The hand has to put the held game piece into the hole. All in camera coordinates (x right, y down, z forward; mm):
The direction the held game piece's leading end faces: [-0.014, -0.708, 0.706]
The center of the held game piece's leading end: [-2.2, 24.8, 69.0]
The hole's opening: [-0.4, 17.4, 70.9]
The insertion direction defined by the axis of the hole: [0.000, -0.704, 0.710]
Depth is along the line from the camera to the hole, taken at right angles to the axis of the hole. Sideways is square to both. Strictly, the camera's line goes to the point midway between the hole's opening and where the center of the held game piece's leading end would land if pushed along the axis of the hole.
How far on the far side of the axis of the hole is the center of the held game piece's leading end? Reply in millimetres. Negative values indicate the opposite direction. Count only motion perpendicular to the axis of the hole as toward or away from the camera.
4

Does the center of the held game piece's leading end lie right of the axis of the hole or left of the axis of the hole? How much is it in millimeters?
2 mm left

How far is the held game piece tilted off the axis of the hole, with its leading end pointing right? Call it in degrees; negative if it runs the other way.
-1
